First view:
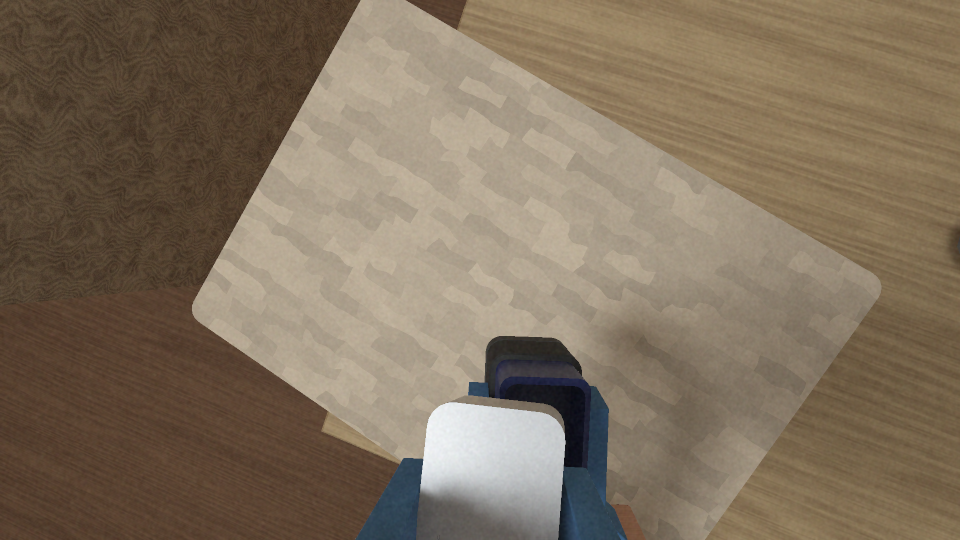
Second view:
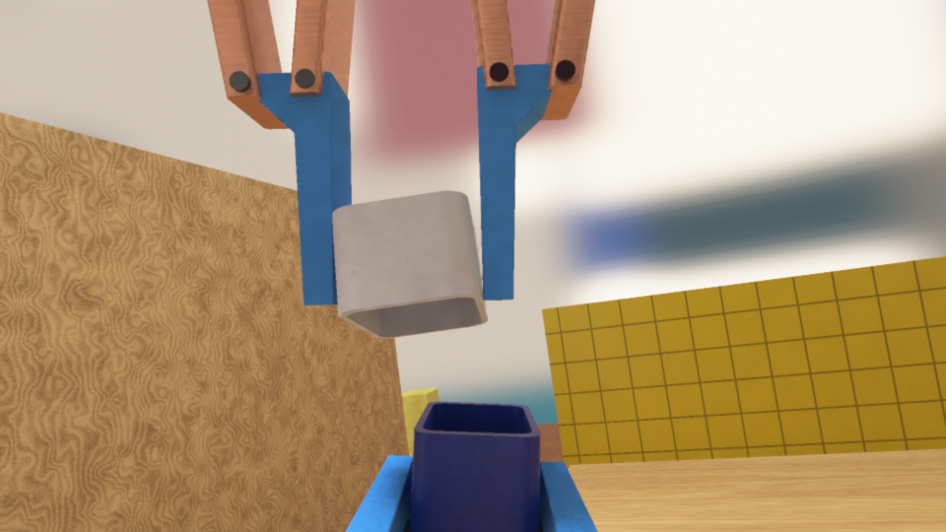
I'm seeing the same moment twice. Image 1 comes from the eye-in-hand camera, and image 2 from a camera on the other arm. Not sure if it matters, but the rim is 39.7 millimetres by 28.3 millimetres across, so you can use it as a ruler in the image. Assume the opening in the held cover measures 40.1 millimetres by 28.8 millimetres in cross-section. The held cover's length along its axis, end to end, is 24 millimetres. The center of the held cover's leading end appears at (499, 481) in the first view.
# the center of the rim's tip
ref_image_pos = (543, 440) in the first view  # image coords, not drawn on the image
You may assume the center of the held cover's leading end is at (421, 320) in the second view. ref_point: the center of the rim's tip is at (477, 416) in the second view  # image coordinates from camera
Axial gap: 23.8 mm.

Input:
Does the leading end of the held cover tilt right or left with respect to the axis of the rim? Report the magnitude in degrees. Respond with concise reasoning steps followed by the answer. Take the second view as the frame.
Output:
Leading end at (421, 320)
20 mm back along its center line: (413, 244)
If it were straight, that would be at (425, 240)
The difference has a component of 12.2 px left
At about 3.93 px/mm, that's 12.2 / 3.93 = 3.1 mm
Its back end leans asin(3.1 / 20) = 9° that way, so its leading end points right
So: 9° right
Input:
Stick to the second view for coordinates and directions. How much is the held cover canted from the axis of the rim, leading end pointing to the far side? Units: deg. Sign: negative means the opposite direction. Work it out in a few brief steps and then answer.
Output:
If it were straight, the held cover would be seen about 88° from end-on
It's seen about 100° from end-on
Its back end leans 100 - 88 = 12° to the far side, so its leading end points to the near side
So: -12
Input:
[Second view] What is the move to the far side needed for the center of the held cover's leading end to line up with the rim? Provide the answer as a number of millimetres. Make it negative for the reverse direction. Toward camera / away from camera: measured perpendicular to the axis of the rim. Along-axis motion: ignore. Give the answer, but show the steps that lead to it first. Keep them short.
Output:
The second view: leading end at (421, 320), rim at (477, 416)
The first view: leading end at (499, 481), rim at (543, 440)
Let g be the gap along the axis, d the offset away from the second view's camera, and s the offset to the right in the second view
s ≈ -14.9 mm
In the second view it looks 22.7 mm out along the axis: 0.98 g + 0.19 d + 0.01 s = 22.7
In the first view it looks 5.9 mm out along the axis: 0.36 g - 0.88 d + 0.31 s = 5.9
Solving: g = 23.7 mm, d = -2.2 mm
So: 2.2
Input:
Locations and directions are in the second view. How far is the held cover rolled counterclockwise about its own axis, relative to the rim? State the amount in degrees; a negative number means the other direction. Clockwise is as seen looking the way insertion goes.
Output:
-3
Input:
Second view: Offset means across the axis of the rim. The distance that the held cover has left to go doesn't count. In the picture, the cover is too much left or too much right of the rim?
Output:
Too much left
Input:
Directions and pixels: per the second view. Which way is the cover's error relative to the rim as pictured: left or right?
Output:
Left
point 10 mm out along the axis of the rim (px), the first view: (547, 452)
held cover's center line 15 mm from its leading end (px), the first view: (493, 495)
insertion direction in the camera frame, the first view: [-0.02, -0.05, 1.00]
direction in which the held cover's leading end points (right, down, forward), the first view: [0.14, 0.15, 0.98]
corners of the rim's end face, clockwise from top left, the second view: (429, 401), (527, 404), (542, 437), (411, 432)
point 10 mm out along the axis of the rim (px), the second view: (479, 376)
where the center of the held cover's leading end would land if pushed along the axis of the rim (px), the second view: (417, 416)
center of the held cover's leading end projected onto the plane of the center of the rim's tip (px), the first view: (495, 449)
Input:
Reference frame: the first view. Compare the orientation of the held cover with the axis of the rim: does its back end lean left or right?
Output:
left
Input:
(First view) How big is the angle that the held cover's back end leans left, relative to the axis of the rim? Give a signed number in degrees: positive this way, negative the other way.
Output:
6
